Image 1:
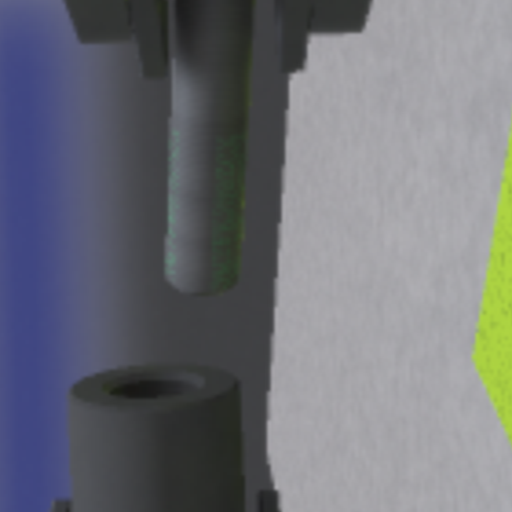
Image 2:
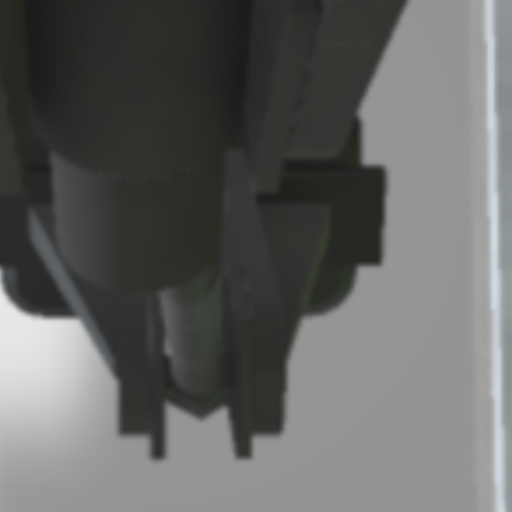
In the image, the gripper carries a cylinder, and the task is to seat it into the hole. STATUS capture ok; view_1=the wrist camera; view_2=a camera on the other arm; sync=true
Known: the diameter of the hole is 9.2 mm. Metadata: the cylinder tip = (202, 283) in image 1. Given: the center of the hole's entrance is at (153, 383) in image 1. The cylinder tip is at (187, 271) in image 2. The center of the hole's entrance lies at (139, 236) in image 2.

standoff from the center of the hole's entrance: 11 mm
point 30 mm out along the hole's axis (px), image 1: (140, 91)
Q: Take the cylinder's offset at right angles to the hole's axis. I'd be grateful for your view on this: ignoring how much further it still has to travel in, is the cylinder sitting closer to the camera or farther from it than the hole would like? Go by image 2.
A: farther
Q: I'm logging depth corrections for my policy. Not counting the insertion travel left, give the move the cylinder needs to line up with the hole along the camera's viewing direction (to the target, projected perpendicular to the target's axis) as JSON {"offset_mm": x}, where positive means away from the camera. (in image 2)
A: {"offset_mm": -6}
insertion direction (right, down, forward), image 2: [0.00, -0.76, -0.65]
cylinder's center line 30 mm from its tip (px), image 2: (198, 368)
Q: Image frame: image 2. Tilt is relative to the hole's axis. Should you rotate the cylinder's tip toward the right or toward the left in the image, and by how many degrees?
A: Toward the right, 4°
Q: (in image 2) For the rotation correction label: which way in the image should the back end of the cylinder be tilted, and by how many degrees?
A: Left, 4°
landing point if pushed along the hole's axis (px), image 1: (207, 397)
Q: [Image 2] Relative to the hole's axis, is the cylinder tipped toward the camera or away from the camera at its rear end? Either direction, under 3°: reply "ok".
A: away
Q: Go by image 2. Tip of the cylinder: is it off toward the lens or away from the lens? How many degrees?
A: Toward the lens, 18°
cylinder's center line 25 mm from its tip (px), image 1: (213, 36)
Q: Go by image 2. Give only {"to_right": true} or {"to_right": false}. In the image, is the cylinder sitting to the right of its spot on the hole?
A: {"to_right": true}
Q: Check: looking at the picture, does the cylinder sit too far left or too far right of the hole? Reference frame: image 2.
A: Too far right
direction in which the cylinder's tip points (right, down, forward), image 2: [-0.08, -0.52, -0.85]
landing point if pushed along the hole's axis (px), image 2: (189, 200)
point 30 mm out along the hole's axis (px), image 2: (140, 412)
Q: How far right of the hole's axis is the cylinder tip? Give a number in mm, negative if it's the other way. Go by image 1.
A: 5
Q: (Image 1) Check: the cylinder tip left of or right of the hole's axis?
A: right
